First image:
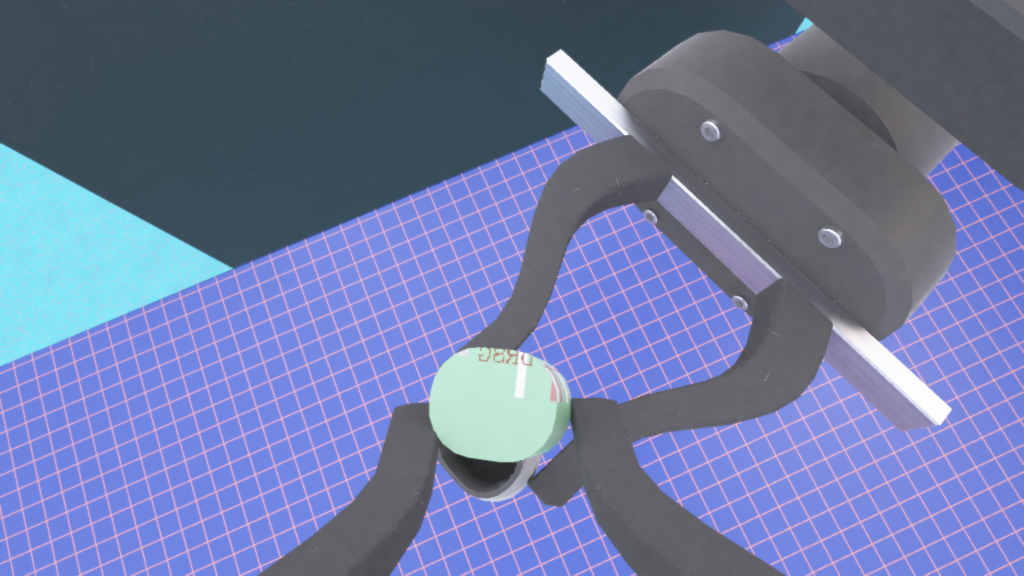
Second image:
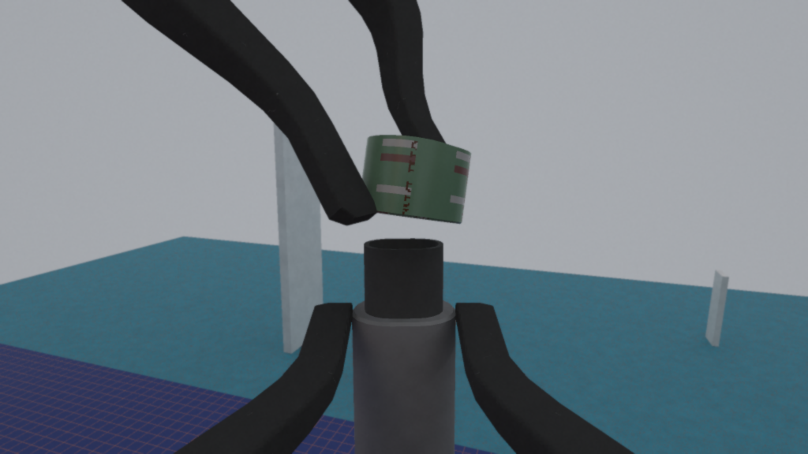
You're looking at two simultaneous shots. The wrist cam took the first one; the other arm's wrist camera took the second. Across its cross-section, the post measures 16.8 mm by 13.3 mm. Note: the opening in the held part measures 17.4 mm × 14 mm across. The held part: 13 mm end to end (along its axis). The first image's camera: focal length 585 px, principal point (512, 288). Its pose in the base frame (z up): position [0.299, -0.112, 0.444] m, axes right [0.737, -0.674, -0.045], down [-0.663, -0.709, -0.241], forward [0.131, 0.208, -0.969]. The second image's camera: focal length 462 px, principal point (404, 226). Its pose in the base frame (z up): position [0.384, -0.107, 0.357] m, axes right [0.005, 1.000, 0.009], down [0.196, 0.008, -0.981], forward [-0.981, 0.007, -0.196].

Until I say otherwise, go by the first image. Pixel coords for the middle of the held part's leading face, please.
(513, 404)
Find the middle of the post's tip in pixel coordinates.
(478, 450)
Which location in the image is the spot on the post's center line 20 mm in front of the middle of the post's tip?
(460, 461)
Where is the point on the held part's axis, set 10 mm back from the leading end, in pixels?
(497, 403)
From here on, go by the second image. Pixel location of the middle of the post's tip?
(403, 243)
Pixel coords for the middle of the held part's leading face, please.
(410, 217)
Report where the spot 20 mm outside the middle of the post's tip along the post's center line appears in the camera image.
(403, 147)
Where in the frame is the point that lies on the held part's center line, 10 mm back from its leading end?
(417, 164)
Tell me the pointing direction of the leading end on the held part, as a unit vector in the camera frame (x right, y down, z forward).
[-0.13, 0.99, 0.02]
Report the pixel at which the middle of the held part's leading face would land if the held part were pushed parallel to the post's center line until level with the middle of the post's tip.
(410, 253)
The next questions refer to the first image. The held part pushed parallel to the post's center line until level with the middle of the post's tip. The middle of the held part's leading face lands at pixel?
(516, 404)
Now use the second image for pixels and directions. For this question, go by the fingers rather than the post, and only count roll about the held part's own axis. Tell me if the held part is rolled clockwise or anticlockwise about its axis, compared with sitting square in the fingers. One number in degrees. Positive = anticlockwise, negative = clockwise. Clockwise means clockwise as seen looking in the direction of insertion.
-8
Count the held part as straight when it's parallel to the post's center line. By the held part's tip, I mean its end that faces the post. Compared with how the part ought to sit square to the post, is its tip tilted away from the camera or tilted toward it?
Toward it
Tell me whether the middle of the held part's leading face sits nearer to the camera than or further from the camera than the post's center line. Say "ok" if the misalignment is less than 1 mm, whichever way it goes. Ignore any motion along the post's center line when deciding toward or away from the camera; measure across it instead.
Nearer
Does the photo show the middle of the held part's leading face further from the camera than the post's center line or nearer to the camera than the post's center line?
Nearer
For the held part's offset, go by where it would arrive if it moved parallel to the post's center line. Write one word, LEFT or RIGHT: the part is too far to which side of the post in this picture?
RIGHT
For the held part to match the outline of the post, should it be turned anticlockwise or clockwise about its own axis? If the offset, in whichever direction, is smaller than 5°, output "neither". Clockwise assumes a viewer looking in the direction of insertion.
Clockwise
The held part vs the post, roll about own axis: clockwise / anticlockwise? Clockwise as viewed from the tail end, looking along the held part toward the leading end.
Anticlockwise
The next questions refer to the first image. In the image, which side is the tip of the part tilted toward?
Right
